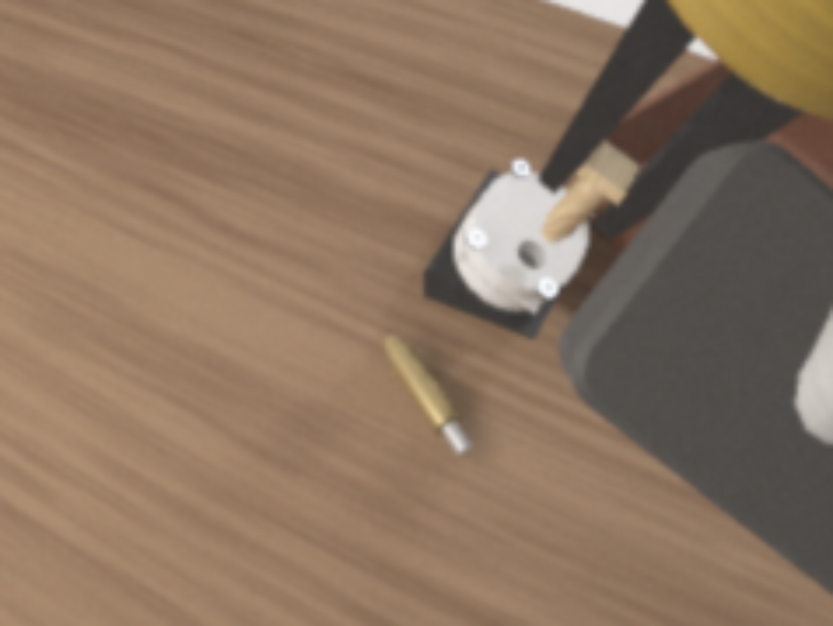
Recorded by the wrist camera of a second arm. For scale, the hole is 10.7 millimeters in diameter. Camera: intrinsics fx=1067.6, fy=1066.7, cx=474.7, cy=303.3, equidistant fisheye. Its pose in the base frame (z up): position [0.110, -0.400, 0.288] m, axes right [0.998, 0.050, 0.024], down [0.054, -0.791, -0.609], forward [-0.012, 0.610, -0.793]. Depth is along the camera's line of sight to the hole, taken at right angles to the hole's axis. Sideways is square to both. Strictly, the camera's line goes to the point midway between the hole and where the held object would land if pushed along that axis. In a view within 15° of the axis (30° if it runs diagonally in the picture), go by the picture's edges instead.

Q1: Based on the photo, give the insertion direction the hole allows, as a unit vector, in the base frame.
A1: [-0.37, 0.15, -0.92]
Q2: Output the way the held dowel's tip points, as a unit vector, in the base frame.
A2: [-0.41, 0.05, -0.91]
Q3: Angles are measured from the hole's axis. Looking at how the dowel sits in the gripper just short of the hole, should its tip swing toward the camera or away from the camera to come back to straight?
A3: Its tip should swing 6.3° away from the camera.
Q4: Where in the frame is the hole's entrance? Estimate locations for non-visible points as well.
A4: (531, 254)
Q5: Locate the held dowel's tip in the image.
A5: (550, 234)
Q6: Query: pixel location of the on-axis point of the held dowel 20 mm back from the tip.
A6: (582, 199)
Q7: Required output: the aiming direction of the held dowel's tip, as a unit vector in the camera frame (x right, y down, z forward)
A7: [-0.43, 0.49, 0.76]
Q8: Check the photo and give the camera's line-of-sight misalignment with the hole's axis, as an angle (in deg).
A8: 38.6
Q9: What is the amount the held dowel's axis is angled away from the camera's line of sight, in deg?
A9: 46.3
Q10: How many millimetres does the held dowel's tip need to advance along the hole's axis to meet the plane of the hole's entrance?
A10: 14 mm
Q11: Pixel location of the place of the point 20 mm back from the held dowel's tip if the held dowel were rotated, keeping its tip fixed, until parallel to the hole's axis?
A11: (579, 203)
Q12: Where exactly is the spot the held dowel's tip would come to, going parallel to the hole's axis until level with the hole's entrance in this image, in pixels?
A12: (532, 254)
